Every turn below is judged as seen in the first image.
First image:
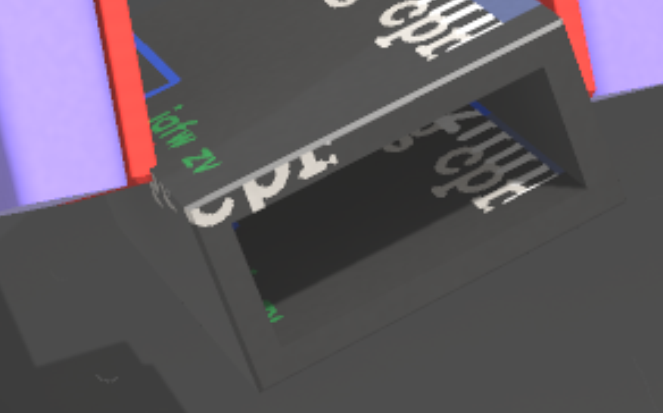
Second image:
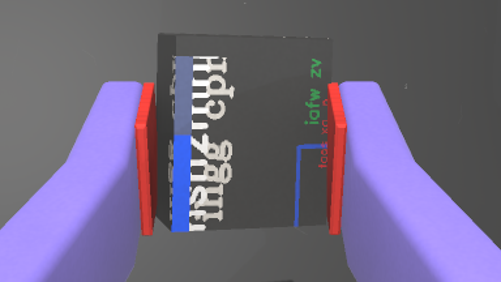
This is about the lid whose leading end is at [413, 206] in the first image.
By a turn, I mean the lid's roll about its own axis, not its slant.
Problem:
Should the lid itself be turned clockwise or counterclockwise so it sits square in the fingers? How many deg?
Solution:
17° clockwise
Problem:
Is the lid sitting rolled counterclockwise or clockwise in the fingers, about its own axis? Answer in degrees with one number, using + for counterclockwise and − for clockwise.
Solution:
17
